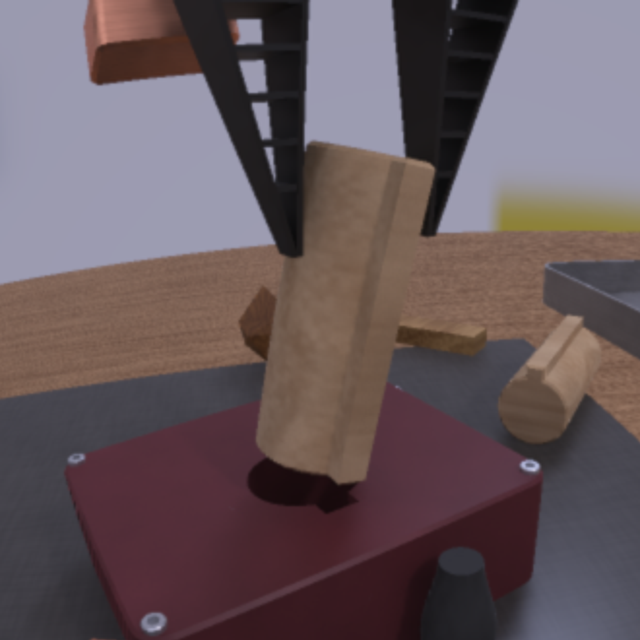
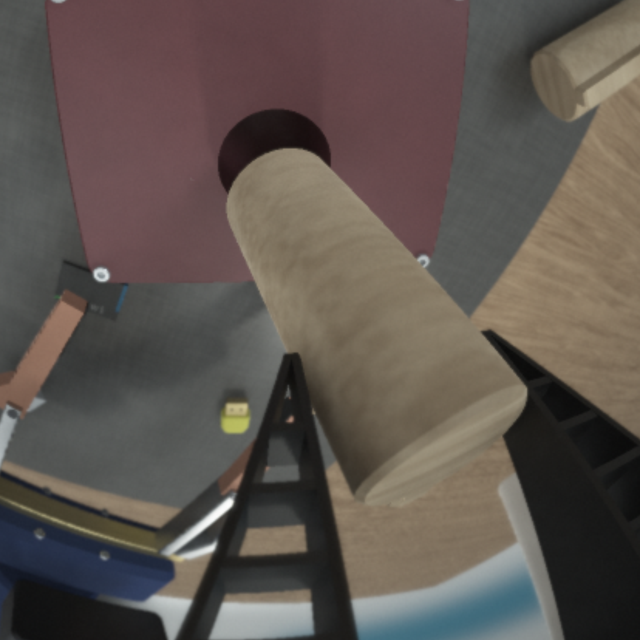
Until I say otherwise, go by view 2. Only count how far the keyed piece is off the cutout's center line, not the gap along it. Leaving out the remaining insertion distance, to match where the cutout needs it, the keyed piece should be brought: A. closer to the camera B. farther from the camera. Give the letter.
A
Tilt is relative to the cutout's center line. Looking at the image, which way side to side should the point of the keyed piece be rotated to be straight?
Right
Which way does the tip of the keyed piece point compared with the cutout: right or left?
Left
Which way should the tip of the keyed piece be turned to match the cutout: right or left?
Right
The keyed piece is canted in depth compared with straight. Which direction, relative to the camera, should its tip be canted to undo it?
Away from the camera
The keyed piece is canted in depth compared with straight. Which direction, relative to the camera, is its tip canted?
Toward the camera
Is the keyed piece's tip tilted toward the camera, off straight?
Yes.
